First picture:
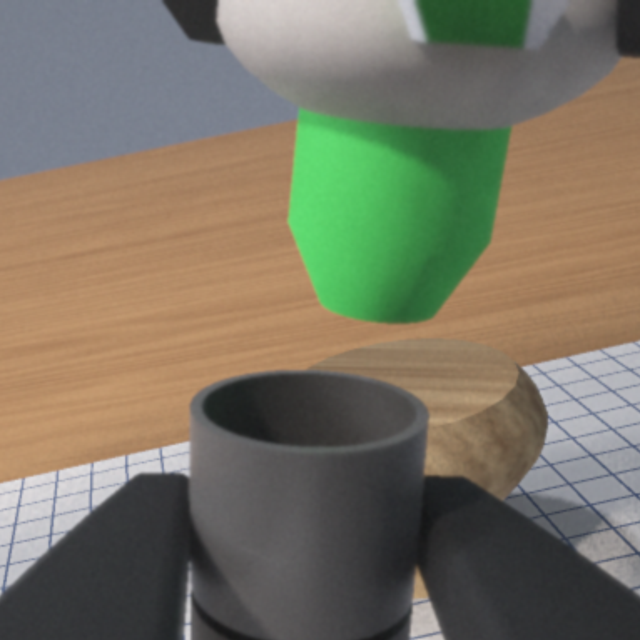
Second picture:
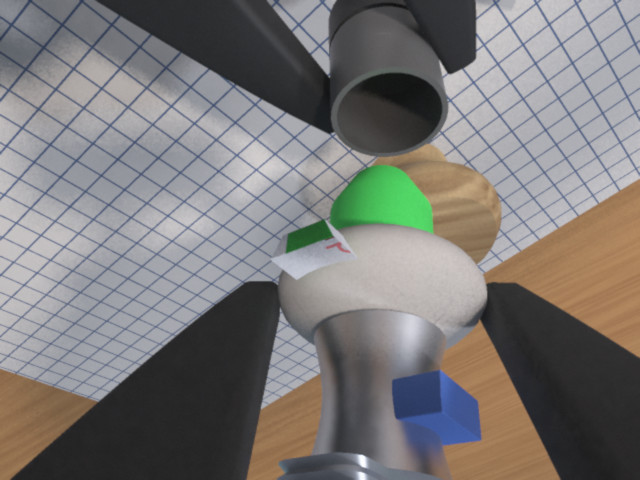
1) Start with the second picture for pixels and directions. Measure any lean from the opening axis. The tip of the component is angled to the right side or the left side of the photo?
It is angled to the right side.
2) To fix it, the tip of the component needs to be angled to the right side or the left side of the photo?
It needs to be angled to the left side.
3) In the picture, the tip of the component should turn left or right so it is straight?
left
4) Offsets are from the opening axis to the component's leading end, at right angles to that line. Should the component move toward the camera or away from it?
toward
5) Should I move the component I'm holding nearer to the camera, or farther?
I should move it nearer.
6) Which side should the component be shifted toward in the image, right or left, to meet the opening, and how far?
Right, 3.5 mm
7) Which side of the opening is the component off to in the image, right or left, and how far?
Left, 3.5 mm
